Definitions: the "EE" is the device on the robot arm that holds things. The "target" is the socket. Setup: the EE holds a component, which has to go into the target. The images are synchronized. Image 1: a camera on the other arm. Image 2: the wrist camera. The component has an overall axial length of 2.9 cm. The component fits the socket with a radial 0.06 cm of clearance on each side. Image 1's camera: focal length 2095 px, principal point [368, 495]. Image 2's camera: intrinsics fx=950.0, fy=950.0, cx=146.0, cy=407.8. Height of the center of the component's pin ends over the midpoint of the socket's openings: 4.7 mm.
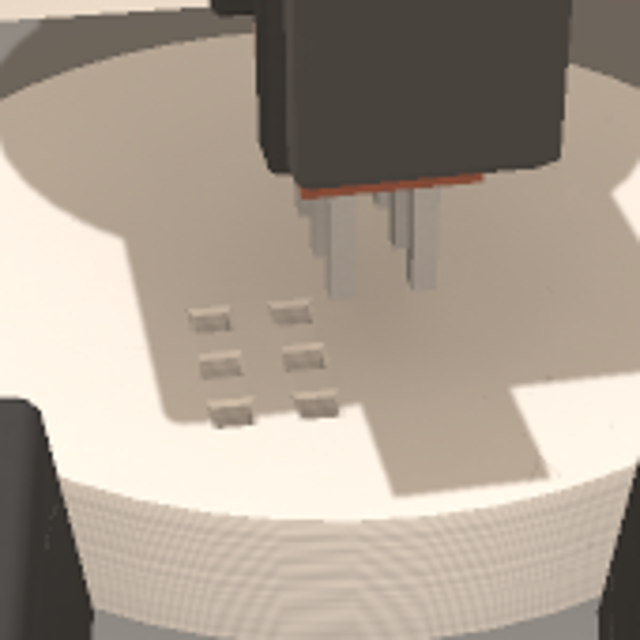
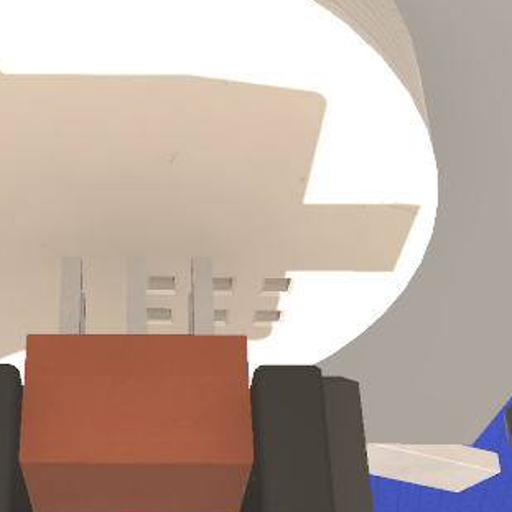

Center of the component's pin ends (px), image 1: [364, 246]
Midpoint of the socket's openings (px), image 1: [263, 361]
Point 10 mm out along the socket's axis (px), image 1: [261, 271]
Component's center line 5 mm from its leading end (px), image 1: [364, 202]
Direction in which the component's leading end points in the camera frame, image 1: [-0.01, 0.79, 0.61]
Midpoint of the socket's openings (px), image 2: [216, 302]
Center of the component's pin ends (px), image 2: [136, 280]
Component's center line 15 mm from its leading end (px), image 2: [136, 384]
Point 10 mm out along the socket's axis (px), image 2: [218, 363]
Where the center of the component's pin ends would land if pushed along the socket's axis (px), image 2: [137, 250]
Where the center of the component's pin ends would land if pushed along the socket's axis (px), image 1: [363, 286]
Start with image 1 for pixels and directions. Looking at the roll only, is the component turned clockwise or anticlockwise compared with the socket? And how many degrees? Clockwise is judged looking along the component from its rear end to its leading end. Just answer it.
2 degrees anticlockwise
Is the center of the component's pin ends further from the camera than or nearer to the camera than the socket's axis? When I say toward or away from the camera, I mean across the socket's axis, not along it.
Further
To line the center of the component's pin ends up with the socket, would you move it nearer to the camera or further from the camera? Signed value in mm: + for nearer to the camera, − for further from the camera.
13.3
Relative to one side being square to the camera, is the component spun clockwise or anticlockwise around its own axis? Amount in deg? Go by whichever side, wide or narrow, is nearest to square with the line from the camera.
12 degrees anticlockwise
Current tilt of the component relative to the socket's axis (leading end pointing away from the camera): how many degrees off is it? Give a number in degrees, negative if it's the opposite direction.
0
